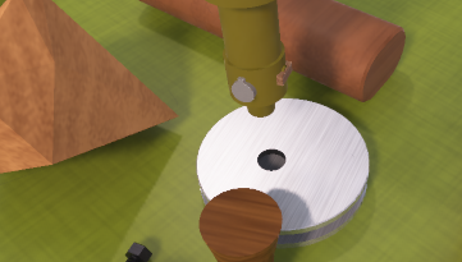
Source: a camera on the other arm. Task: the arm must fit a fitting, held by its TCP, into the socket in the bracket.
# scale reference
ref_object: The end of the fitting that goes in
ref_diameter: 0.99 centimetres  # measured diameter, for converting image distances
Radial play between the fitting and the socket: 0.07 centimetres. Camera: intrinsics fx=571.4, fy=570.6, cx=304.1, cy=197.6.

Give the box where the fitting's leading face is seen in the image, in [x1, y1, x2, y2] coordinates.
[248, 99, 274, 117]

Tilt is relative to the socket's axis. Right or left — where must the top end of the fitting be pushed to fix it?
It must be pushed to the right.

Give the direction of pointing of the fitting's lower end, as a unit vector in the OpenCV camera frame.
[0.04, 0.64, 0.77]

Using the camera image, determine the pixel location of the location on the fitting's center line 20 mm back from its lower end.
(255, 61)

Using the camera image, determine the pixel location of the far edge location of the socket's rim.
(270, 148)

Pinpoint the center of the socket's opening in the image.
(271, 159)

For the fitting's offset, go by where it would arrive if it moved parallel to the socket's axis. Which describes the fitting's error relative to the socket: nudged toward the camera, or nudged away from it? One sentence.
It's nudged away from the camera.

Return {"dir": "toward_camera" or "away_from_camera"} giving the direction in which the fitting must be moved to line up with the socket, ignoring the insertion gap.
{"dir": "toward_camera"}

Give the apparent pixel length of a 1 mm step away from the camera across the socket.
2.0

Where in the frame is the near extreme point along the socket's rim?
(272, 170)

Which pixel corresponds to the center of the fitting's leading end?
(261, 108)

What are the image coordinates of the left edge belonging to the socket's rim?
(257, 160)

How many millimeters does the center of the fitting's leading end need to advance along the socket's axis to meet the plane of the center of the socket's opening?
26.5 mm

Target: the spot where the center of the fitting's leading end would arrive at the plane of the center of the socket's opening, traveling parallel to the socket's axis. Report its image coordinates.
(265, 157)

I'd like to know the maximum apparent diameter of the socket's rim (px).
29

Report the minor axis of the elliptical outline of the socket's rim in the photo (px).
22

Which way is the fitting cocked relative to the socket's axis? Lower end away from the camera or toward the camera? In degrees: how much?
3 degrees toward

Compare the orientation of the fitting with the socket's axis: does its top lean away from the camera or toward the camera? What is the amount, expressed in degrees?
3 degrees away
